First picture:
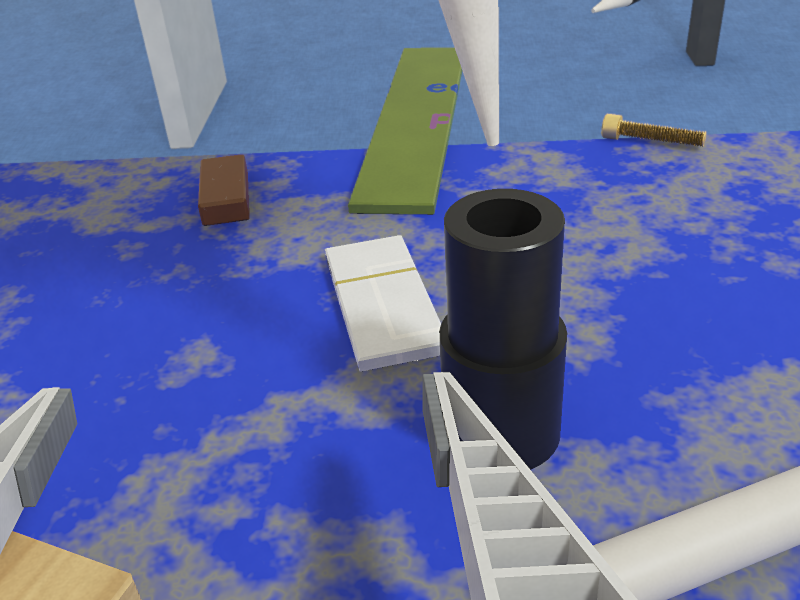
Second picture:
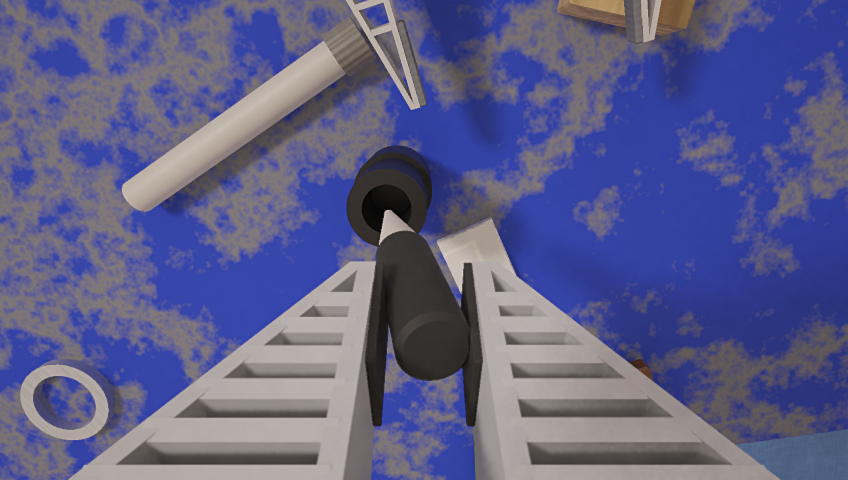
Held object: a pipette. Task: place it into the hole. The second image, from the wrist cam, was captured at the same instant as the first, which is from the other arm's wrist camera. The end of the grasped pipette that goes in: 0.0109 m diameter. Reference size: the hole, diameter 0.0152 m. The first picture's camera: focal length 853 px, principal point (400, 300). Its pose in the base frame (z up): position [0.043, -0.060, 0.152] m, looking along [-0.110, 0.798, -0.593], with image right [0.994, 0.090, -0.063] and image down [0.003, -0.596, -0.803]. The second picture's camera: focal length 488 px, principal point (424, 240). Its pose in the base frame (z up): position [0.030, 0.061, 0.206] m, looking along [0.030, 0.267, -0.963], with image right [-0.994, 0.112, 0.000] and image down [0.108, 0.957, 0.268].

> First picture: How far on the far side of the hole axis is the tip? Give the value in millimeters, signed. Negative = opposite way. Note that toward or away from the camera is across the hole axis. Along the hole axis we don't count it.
-2

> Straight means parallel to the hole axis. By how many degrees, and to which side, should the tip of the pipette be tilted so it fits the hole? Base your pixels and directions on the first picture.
9.2° to the left

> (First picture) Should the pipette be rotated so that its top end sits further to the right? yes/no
yes

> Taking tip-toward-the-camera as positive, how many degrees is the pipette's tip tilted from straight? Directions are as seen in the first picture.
6.4 degrees

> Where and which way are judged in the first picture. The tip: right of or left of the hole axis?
left

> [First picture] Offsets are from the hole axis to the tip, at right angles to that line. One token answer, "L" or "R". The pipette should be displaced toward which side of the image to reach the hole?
R
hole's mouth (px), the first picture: (503, 217)
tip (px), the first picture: (493, 143)
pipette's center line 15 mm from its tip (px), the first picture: (480, 66)
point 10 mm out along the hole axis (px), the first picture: (504, 173)
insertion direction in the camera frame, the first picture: [0.06, 0.80, 0.59]
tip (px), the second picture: (388, 213)
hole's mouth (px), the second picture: (386, 209)
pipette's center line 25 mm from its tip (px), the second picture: (400, 248)
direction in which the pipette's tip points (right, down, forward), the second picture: [-0.17, -0.35, 0.92]
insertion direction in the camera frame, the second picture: [0.00, -0.27, 0.96]
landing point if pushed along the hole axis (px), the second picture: (392, 201)
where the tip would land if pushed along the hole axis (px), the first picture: (493, 223)

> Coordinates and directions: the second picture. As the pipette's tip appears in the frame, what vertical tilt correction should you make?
Tip tilted down

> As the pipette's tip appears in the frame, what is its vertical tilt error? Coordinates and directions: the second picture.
Tip tilted up
